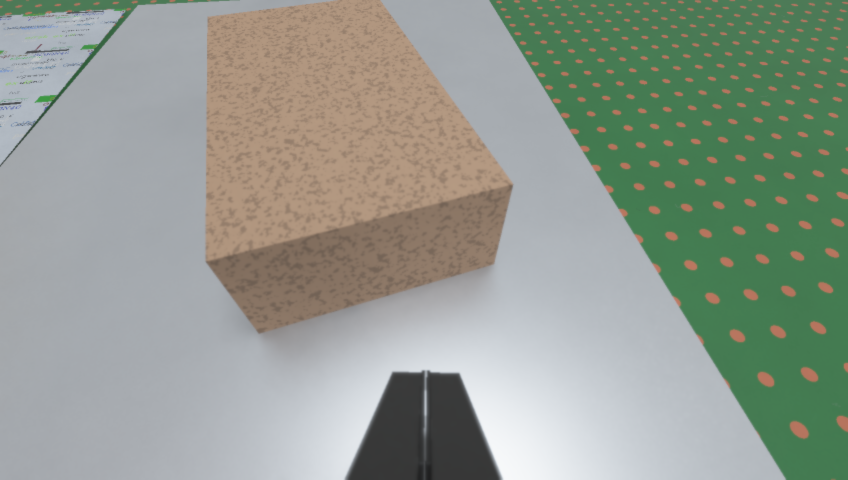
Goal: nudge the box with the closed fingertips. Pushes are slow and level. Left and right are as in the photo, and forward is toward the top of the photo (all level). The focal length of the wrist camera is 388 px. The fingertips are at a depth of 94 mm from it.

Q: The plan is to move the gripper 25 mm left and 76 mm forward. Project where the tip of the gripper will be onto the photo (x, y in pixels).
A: (356, 181)

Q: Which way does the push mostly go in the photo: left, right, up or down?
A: up

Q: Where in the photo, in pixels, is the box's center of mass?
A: (331, 124)

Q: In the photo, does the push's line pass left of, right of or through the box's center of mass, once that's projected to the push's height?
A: Through it

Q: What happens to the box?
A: It slides along with almost no turn.

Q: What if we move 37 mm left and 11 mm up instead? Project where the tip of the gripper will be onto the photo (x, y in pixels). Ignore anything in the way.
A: (256, 377)

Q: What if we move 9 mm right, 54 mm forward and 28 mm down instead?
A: (447, 274)

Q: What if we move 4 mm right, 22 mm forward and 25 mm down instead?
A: (438, 347)

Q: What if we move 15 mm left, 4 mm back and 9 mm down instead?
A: (367, 421)
